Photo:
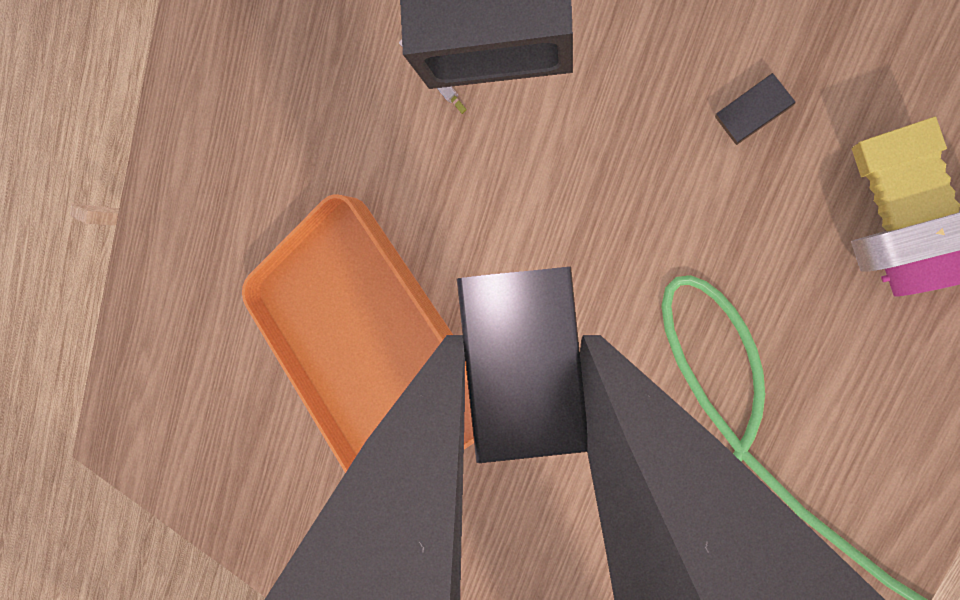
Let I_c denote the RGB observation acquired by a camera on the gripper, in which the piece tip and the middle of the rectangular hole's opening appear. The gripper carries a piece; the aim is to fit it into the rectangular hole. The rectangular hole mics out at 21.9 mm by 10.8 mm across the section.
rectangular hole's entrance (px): [492, 64]
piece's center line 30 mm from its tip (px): [530, 444]
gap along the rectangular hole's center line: 35.4 mm
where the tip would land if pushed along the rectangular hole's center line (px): [503, 64]
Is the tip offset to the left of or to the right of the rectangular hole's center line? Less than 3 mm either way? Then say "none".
none
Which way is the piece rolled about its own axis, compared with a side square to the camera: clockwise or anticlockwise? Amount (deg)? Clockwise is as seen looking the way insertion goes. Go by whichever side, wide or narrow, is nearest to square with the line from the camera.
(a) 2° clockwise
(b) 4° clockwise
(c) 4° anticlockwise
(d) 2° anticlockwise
b
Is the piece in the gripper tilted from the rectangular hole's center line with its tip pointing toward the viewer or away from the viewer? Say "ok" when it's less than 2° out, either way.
ok
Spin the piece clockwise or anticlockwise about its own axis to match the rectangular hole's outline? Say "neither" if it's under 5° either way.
anticlockwise
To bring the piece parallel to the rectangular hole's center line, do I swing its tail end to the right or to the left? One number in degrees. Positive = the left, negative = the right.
3
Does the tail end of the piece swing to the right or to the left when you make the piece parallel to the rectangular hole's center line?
left
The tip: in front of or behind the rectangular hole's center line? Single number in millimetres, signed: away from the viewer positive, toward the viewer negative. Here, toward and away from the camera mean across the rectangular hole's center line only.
0.4
